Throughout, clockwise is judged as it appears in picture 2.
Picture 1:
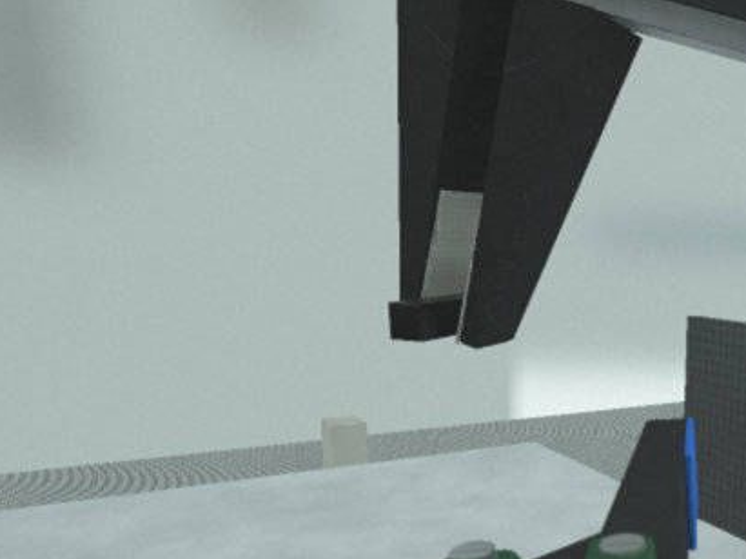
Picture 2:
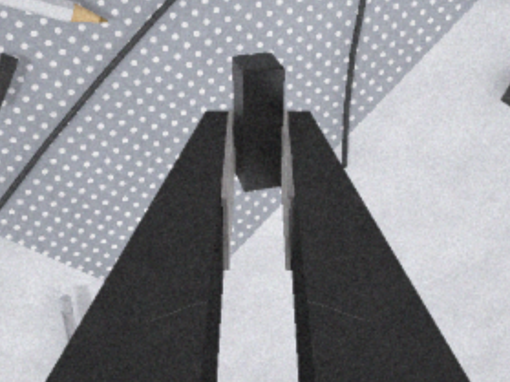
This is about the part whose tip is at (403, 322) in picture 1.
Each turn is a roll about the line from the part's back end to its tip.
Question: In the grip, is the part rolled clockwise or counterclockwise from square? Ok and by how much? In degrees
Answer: Counterclockwise, 15.7°
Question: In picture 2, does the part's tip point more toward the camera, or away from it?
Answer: Toward
